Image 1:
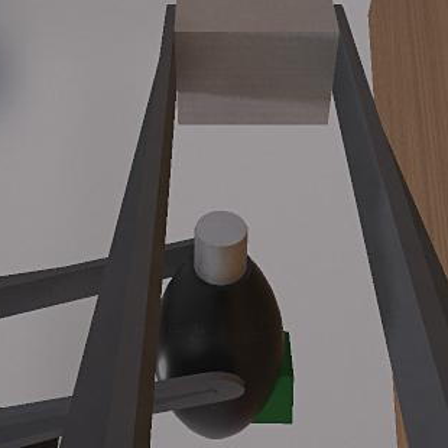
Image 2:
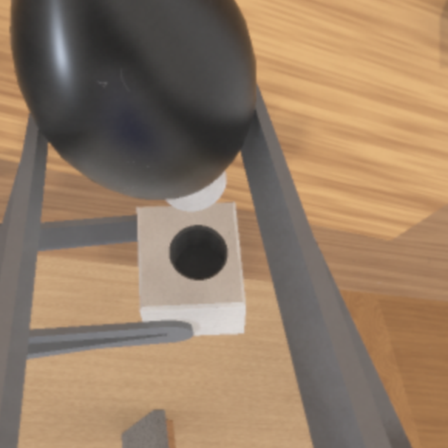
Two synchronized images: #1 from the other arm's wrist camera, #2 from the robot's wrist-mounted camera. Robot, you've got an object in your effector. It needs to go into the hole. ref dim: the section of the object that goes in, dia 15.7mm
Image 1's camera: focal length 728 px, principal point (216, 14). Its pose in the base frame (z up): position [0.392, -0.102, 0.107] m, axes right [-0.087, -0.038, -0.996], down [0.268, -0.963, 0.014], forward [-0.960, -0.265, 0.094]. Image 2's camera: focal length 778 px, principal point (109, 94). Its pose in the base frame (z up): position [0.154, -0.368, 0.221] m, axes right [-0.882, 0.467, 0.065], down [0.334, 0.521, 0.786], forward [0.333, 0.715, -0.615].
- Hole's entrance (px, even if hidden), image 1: (250, 73)
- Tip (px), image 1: (221, 228)
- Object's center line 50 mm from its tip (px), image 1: (217, 347)
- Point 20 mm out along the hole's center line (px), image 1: (248, 131)
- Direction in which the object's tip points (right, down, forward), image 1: [0.02, -0.90, -0.44]
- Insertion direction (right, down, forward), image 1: [0.00, -0.80, -0.59]
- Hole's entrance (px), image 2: (198, 252)
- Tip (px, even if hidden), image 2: (193, 181)
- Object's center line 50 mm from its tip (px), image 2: (136, 65)
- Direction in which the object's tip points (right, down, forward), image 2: [0.30, 0.51, 0.81]
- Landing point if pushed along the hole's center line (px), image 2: (199, 274)
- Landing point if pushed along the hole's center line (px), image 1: (222, 74)
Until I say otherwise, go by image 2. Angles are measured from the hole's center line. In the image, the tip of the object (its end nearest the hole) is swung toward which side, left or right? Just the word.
right
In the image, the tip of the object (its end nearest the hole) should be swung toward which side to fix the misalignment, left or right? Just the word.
left
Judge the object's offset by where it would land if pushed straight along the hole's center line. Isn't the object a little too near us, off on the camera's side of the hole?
Yes
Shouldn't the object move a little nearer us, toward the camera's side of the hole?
No
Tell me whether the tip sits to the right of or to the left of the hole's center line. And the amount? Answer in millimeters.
0.0 mm
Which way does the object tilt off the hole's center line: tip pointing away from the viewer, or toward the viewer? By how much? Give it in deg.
Away, 1°
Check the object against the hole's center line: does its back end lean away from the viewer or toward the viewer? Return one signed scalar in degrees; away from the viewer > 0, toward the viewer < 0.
-1
